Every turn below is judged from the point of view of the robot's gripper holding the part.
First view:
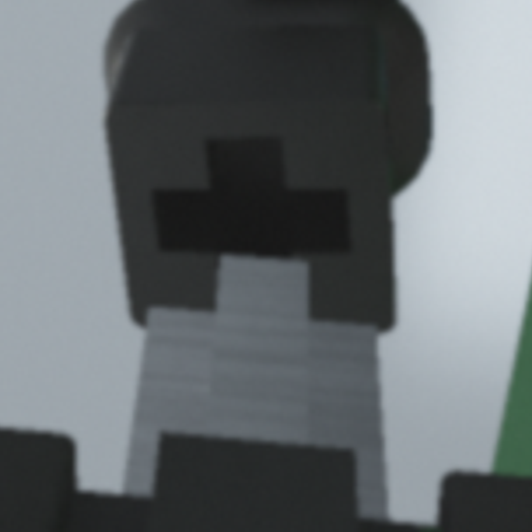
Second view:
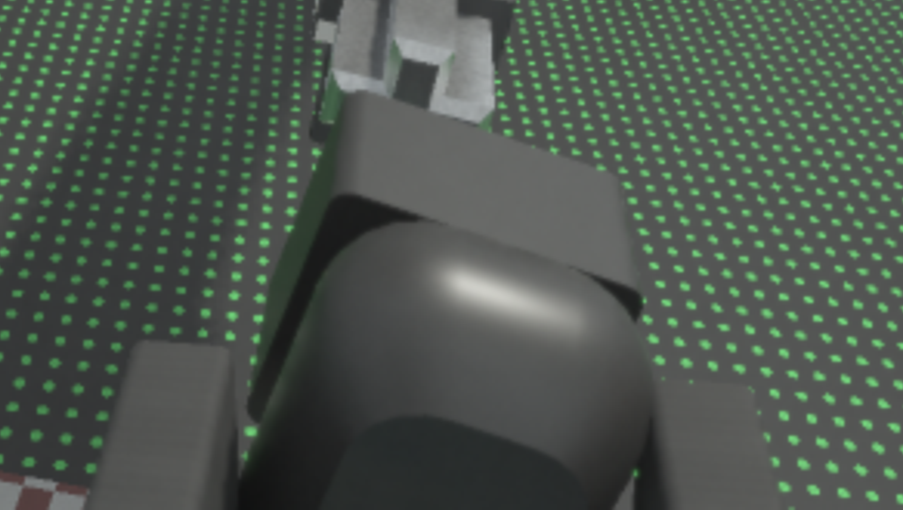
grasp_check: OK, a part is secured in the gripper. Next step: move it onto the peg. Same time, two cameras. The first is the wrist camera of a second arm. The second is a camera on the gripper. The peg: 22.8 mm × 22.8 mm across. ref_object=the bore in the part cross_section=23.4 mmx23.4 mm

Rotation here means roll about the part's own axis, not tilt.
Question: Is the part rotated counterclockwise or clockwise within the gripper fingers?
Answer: clockwise
